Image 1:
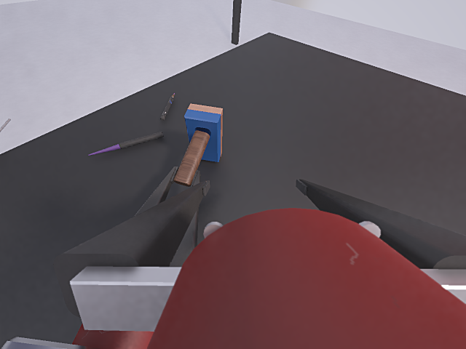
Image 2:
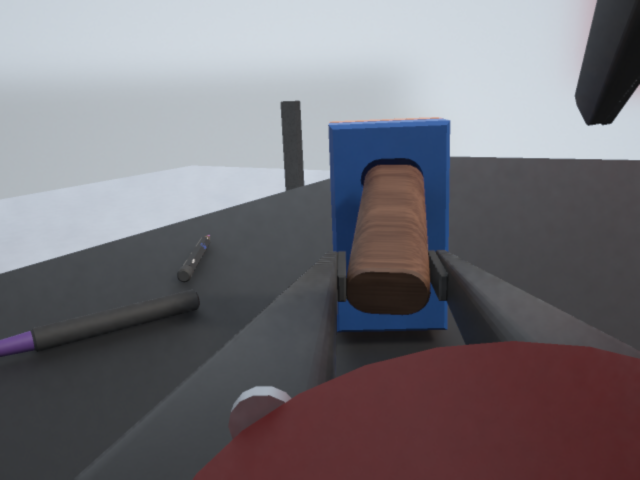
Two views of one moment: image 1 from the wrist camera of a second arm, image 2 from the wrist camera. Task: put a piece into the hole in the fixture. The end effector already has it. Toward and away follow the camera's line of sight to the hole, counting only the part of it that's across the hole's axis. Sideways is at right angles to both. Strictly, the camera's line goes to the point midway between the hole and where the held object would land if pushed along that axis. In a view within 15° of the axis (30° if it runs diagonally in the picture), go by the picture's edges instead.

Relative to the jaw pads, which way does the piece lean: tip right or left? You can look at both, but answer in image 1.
right
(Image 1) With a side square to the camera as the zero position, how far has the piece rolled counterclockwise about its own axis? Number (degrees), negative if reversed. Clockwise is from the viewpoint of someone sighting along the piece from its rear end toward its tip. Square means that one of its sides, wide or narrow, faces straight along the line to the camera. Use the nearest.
20
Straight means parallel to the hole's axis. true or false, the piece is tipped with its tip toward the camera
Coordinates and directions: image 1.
true
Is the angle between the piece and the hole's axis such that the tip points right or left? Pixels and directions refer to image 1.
right
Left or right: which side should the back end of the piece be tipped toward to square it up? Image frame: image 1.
Right
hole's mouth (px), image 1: [202, 132]
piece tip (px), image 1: [202, 134]
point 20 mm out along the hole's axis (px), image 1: [198, 142]
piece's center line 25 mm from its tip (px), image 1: [195, 150]
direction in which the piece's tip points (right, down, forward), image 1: [0.27, -0.89, 0.36]
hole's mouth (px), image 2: [392, 179]
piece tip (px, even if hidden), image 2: [394, 181]
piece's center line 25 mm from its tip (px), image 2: [392, 211]
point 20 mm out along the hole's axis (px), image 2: [397, 188]
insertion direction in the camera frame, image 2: [0.04, -0.24, 0.97]
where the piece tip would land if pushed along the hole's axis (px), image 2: [393, 180]
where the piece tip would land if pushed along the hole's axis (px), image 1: [203, 132]
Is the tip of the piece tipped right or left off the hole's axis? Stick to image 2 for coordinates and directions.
right
